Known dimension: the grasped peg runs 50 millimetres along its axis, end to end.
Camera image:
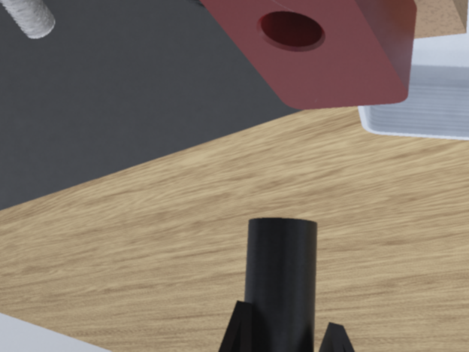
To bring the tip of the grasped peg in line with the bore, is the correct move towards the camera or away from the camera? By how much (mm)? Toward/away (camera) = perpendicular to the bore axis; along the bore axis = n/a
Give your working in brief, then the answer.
Tip at (283, 221), bore at (290, 32)
Gap along the axis ≈ 44.1 mm
Pushed straight in, it lands at (316, 40)
Its miss has a component of 3.3 px away from the camera
Scale that way ≈ 2.44 px/mm
Offset = 3.3 / 2.44 = 1.4 mm
Answer: towards, 1.4 mm
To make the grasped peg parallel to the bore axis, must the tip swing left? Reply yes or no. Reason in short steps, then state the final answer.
Tip at (283, 221)
20 mm back along its center line: (278, 328)
If it were straight, that would be at (264, 323)
The difference has a component of 15.6 px right
At about 5.31 px/mm, that's 15.6 / 5.31 = 2.9 mm
Its rear end leans asin(2.9 / 20) = 8° that way, so its tip points left
Answer: no
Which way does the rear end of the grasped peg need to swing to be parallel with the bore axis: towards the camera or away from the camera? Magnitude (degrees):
towards, 13 degrees
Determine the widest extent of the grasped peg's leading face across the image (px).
69 px
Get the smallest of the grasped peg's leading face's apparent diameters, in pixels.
8 px
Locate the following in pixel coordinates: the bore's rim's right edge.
(321, 38)
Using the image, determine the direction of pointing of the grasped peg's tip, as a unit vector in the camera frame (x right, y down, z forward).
[0.04, -0.95, 0.32]
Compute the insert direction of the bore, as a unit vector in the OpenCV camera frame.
[0.18, -0.83, 0.52]
